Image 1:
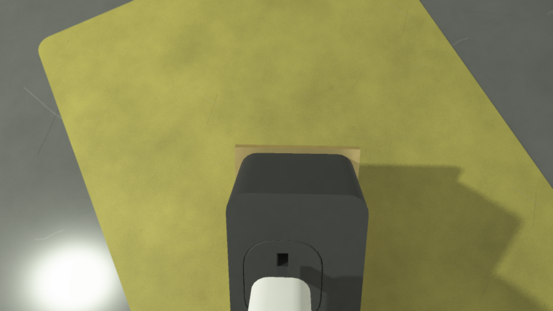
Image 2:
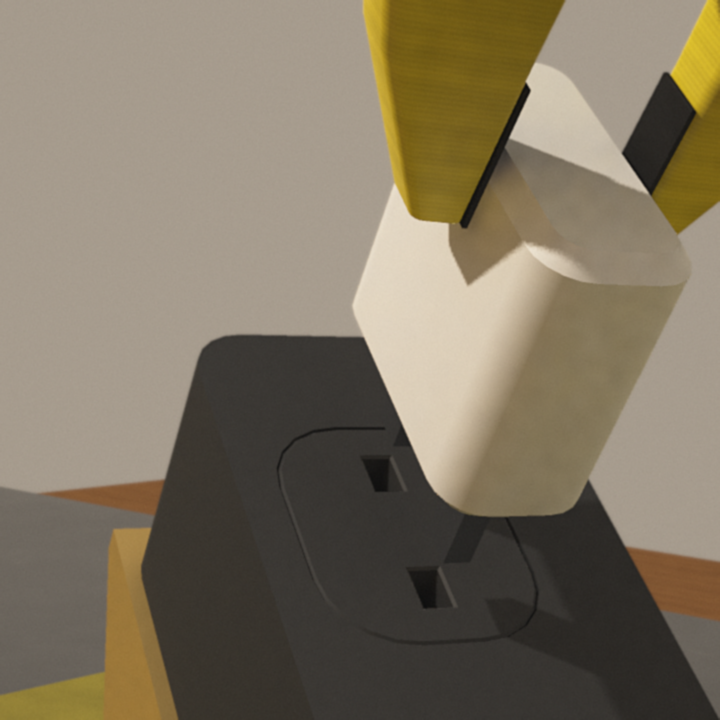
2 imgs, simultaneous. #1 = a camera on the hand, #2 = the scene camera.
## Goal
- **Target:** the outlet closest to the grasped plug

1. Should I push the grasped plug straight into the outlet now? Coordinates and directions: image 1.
Yes. It's lined up and straight, so guide it straight in.
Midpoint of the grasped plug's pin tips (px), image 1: (282, 294)
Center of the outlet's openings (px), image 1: (282, 282)
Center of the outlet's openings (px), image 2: (406, 528)
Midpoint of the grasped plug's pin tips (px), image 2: (422, 488)
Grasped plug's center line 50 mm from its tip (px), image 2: (543, 195)
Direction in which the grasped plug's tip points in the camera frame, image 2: [-0.27, 0.75, 0.61]
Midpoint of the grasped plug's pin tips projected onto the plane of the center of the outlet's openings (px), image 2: (406, 527)
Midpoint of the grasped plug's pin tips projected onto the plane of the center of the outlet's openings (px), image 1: (282, 282)
